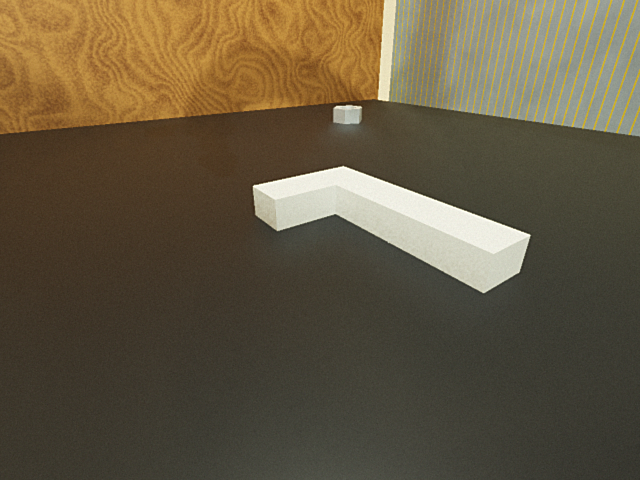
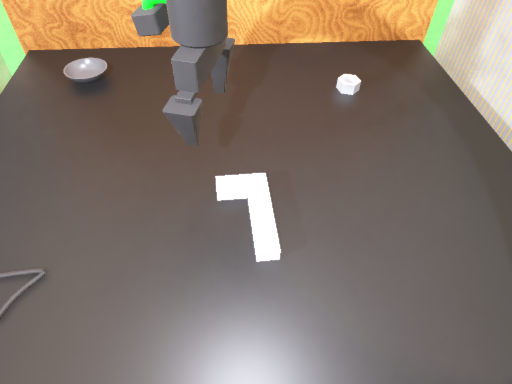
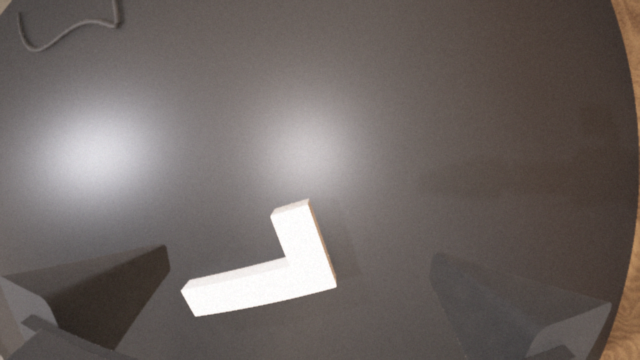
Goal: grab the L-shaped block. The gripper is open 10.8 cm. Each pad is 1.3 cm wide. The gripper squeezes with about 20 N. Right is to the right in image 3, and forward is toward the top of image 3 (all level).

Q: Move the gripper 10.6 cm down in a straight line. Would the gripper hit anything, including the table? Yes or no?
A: No
